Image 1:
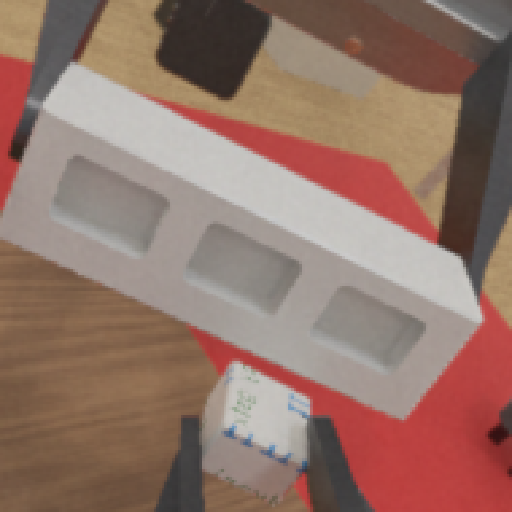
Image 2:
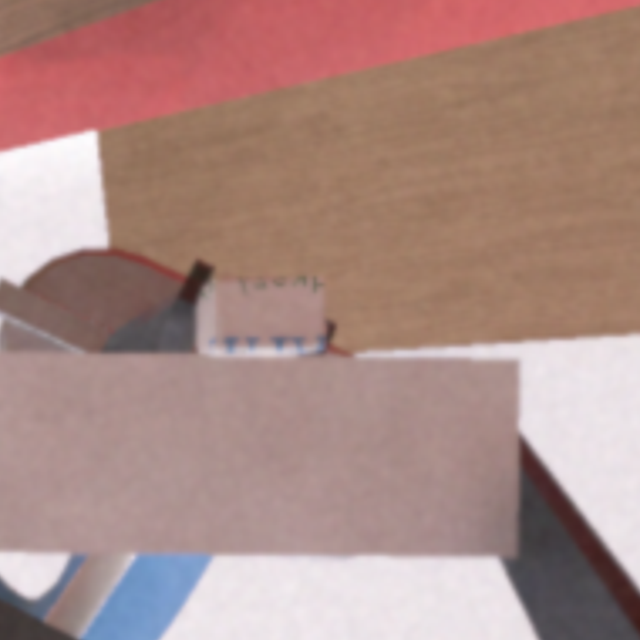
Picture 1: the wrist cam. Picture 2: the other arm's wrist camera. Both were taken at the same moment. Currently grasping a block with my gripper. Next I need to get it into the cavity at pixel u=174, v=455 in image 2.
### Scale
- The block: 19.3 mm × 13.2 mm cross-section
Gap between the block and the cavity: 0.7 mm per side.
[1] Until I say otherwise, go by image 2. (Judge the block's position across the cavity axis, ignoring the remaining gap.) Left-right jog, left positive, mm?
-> 17.0 mm
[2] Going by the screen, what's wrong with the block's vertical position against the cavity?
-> It's high
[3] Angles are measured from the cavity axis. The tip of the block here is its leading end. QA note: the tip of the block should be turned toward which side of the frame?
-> Left
